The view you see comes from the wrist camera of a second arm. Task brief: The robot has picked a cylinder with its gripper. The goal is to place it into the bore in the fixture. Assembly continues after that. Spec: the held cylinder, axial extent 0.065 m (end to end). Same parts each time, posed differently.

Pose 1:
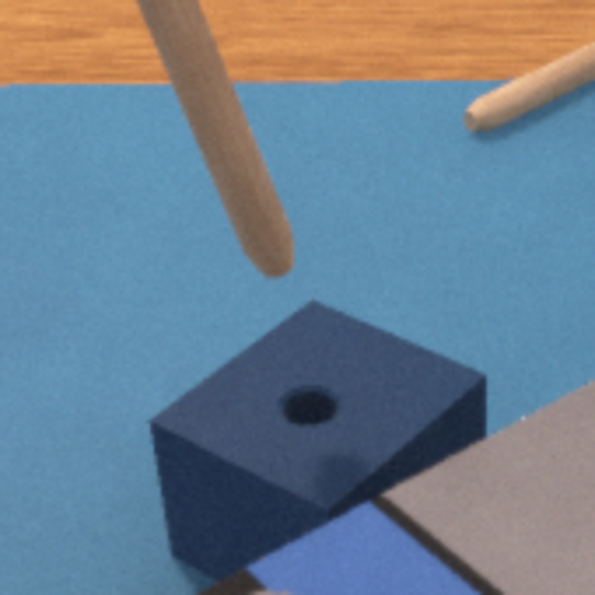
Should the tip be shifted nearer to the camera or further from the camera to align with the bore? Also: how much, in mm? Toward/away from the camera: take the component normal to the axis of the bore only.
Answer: 0.9 mm further
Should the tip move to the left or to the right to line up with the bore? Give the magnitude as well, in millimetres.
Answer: 2.7 mm right

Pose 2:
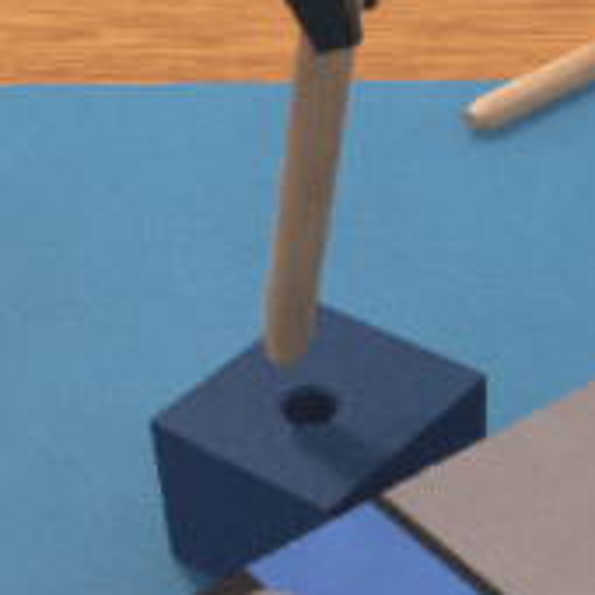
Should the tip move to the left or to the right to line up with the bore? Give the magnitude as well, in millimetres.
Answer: 3.2 mm right

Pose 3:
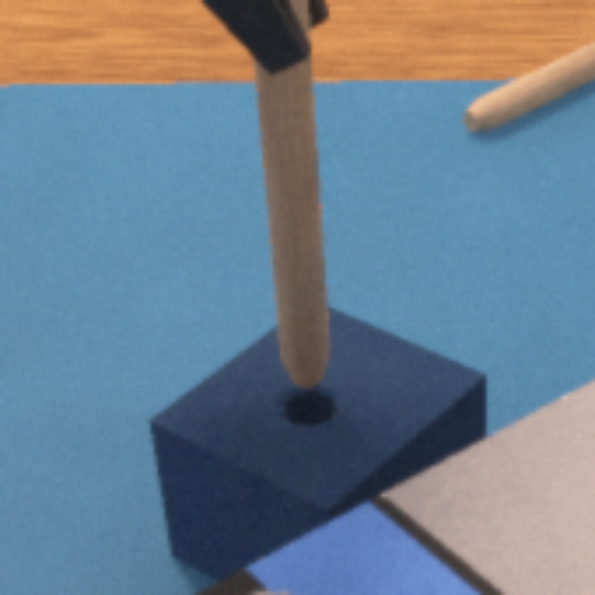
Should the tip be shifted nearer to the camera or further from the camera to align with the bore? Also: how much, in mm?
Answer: 0.0 mm
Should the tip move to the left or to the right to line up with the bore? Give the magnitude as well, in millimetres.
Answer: 0.0 mm

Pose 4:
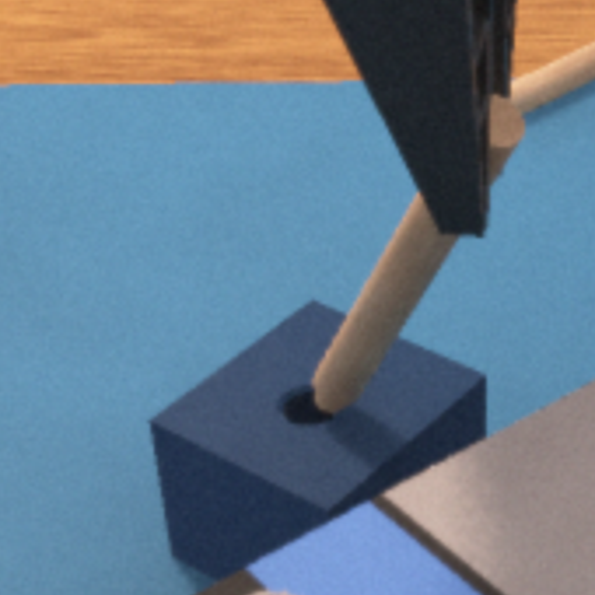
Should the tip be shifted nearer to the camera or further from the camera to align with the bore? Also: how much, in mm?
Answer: 0.9 mm further
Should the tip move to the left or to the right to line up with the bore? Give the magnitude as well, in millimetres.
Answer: 2.9 mm left

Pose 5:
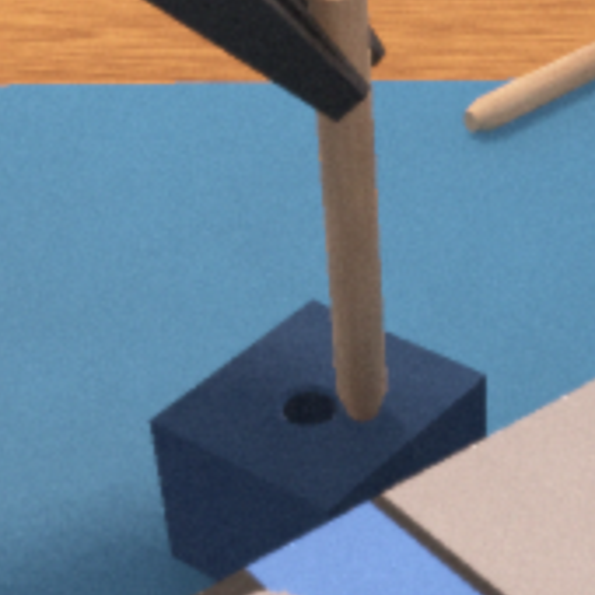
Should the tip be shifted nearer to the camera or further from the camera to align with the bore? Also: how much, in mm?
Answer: 2.6 mm further
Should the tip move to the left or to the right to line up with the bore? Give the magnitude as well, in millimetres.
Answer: 7.9 mm left
